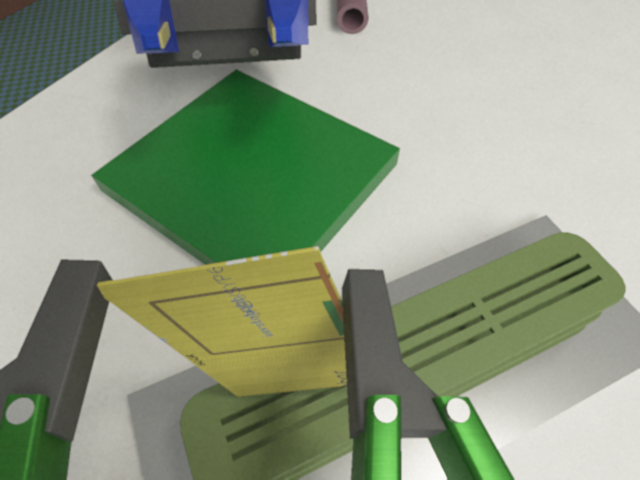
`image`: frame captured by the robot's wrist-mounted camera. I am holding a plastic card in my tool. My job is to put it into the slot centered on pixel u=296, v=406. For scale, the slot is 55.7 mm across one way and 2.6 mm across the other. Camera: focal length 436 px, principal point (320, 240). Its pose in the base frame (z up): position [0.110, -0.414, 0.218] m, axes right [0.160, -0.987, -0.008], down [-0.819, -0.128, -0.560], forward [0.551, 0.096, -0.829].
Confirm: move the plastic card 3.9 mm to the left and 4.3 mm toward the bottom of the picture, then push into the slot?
Not yet. Tilt the plastic card's rear end 14° to the right and 2° toward the bottom of the picture, pivoting on its bottom. Turn it 23° anticlockwise, as seen from its rear end. Then make that move, and push it straight in.
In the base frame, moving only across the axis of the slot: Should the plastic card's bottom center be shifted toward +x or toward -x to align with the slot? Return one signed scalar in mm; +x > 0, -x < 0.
-4.9
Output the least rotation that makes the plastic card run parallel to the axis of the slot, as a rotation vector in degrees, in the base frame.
[14, 0, 0]
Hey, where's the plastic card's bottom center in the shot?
(305, 388)
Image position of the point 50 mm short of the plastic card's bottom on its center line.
(257, 334)
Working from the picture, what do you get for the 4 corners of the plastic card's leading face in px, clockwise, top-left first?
(241, 394), (374, 380), (374, 383), (241, 396)
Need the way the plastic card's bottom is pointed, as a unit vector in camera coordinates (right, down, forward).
[0.25, 0.57, 0.78]
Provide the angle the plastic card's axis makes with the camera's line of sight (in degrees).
24°
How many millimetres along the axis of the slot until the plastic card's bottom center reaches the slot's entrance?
Hard to tell when looking along the axis: roughly 0 to 14 mm. A side view would help.
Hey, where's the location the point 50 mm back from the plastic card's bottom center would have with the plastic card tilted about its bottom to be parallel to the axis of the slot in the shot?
(299, 338)
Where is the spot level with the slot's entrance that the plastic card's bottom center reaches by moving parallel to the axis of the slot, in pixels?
(306, 394)
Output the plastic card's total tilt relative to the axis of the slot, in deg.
14°
